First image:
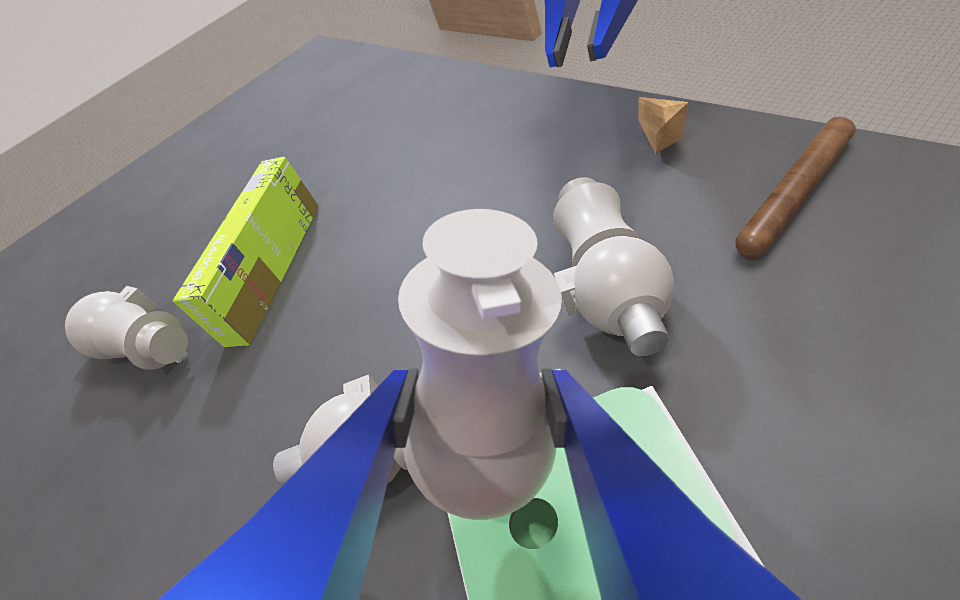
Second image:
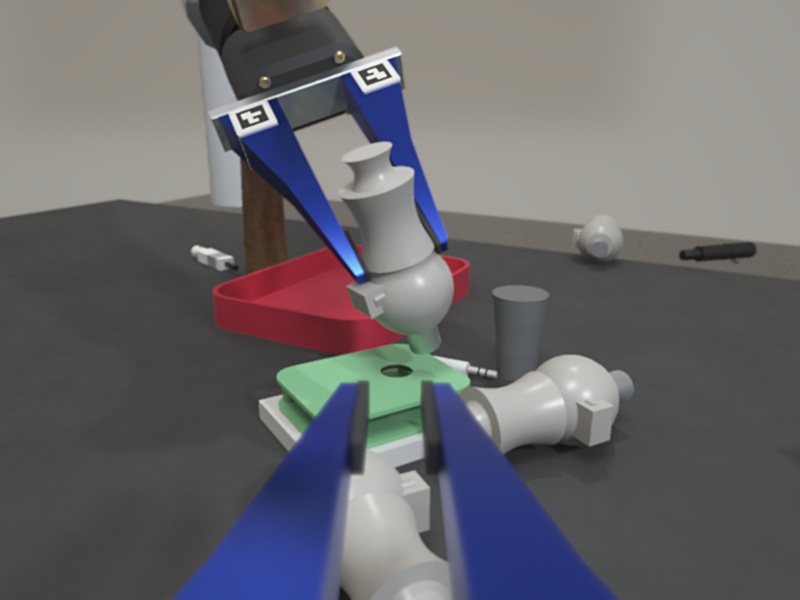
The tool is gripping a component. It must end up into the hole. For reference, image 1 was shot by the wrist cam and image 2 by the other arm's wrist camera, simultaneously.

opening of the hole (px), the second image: [396, 370]
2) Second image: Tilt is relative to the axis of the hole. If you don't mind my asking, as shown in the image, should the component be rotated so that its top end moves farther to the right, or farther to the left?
Its top end should move 15° farther to the right.
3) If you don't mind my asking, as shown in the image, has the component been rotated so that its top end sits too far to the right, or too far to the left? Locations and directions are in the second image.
Its top end sits 15° too far to the left.
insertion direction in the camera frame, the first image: [0.31, 0.63, 0.71]
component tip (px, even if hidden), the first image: [479, 496]
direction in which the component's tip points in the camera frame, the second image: [0.27, 0.85, 0.45]
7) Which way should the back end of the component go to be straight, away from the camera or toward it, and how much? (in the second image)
Away from the camera, 11 degrees.
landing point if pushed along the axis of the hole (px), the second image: [425, 371]
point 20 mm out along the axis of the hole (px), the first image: [512, 492]
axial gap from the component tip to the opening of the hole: 11.0 mm
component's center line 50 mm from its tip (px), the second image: [390, 228]
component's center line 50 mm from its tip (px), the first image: [479, 363]
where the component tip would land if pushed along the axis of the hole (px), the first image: [492, 512]
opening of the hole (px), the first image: [533, 522]
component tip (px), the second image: [425, 345]
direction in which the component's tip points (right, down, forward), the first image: [0.00, 0.74, 0.68]
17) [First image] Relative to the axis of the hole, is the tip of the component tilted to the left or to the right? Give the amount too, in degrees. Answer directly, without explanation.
left, 18°
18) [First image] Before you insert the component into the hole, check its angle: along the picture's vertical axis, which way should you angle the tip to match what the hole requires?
Up
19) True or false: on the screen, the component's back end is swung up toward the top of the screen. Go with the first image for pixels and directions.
True
